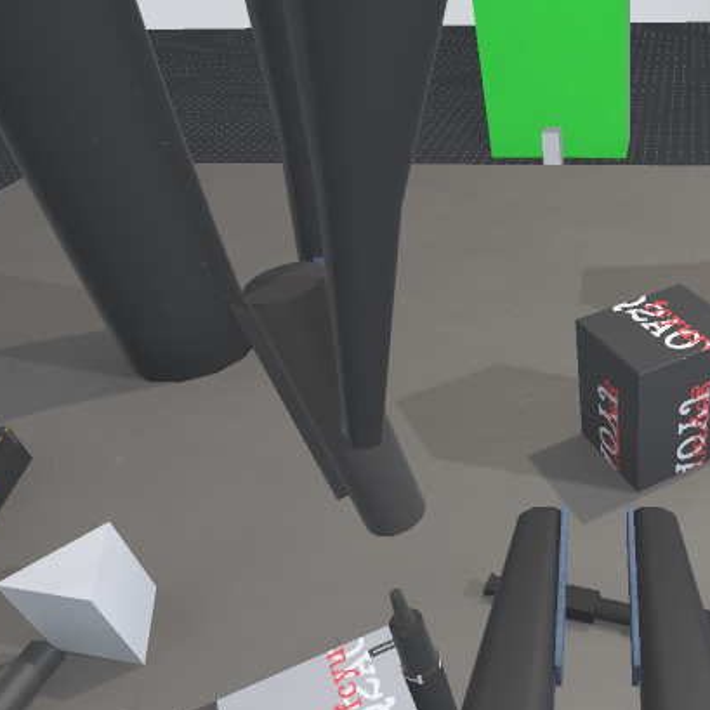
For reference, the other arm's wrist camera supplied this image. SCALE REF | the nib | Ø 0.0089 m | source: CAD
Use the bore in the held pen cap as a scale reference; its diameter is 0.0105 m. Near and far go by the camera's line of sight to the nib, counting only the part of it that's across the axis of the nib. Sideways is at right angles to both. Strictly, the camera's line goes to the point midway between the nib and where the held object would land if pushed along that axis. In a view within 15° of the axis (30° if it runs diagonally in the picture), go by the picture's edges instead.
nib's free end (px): (395, 593)
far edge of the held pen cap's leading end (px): (388, 494)
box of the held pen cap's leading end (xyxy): [364, 491, 426, 537]
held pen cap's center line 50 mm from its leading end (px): (298, 312)
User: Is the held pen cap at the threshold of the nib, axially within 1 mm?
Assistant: no
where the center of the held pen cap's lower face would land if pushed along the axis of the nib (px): (414, 573)
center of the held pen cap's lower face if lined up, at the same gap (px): (374, 533)
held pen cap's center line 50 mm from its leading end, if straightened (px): (329, 308)
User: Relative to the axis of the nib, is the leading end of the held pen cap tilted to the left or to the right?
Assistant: right
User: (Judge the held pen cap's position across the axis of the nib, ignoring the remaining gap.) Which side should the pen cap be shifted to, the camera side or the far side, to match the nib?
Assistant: The camera side, 4 mm.
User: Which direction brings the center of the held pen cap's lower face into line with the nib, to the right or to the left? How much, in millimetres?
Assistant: left, 5 mm
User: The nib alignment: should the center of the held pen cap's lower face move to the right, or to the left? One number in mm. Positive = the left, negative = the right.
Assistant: 5
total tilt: 6°
